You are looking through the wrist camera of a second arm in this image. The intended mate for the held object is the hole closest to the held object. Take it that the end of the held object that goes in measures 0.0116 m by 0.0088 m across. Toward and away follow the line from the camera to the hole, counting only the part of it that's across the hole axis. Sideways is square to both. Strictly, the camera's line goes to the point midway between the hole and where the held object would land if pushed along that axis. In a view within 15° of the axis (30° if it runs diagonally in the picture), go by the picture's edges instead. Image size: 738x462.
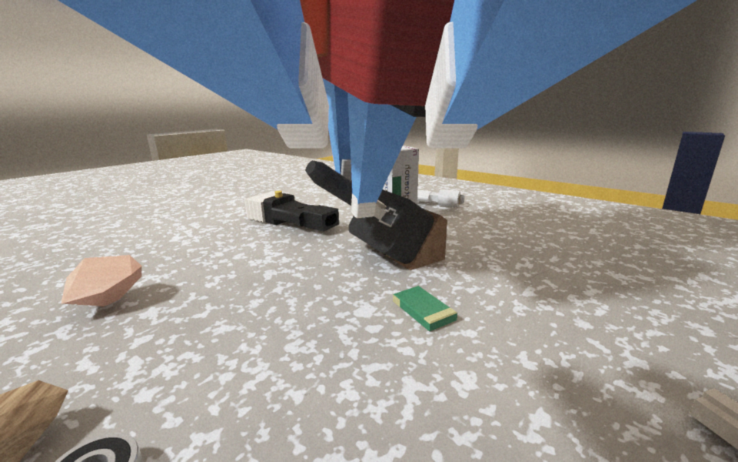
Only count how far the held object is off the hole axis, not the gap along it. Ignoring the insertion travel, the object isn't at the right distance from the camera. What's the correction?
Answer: Bring it closer to the camera.

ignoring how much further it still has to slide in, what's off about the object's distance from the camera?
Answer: it's too far

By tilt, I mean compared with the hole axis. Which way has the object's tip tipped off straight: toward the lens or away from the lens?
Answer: Toward the lens, by 2°.

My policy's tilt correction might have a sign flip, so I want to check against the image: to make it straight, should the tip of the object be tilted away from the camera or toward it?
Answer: The tip should be tilted away from the camera.

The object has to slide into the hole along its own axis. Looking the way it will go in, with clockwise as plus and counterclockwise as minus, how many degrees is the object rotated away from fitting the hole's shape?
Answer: +14°

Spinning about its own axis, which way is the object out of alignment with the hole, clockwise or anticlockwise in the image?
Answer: It's out clockwise.

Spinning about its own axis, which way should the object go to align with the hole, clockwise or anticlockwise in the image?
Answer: It should go anticlockwise.
